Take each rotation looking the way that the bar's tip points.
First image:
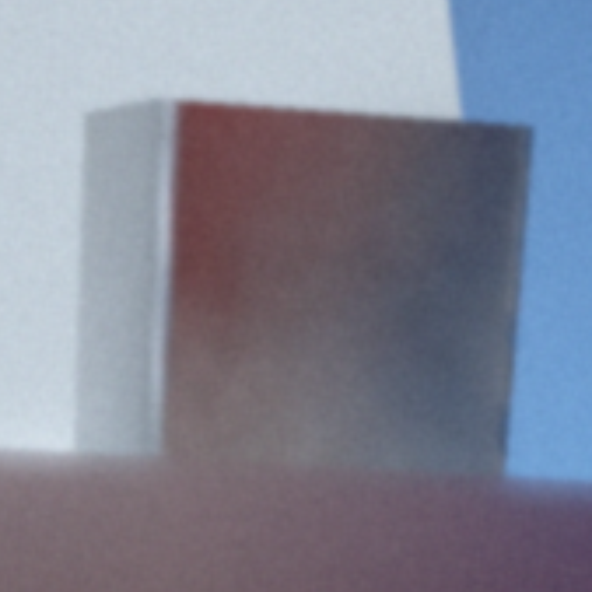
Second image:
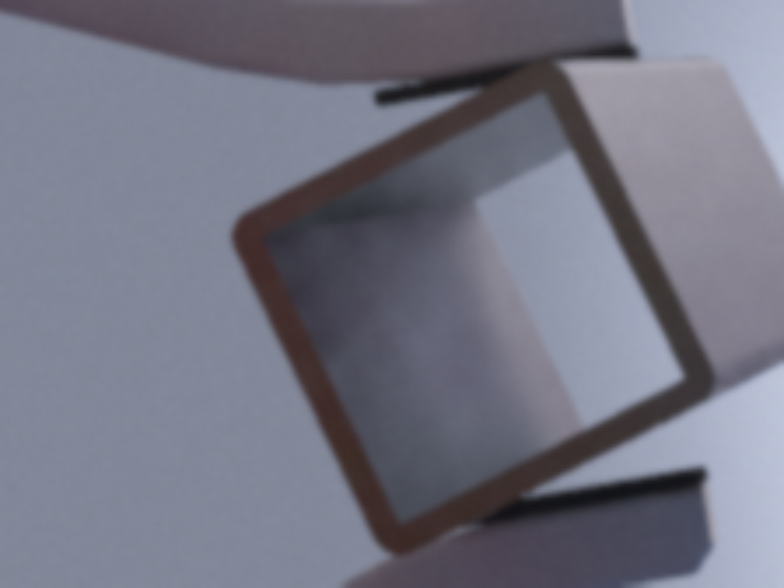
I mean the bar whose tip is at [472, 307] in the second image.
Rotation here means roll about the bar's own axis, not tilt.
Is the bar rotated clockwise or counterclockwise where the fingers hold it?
clockwise

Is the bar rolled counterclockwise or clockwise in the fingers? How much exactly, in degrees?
17° clockwise
